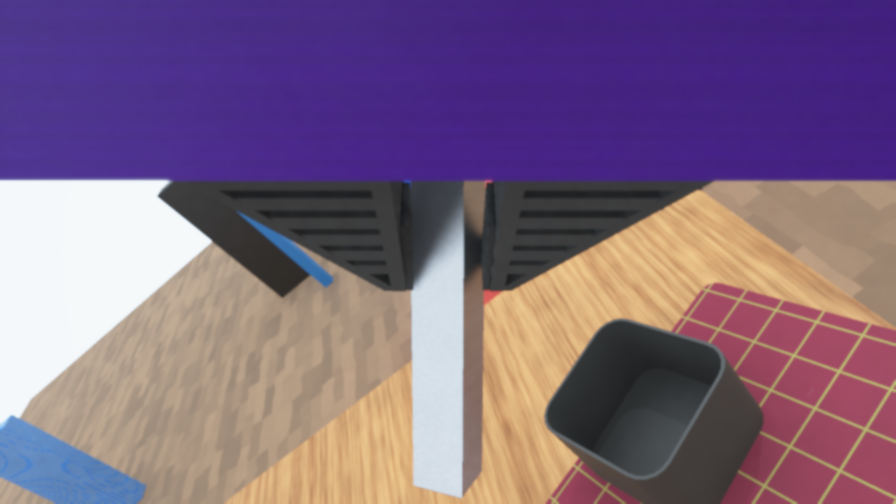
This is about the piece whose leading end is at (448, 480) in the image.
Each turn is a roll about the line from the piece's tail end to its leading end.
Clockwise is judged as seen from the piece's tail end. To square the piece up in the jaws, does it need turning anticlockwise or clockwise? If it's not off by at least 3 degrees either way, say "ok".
Anticlockwise
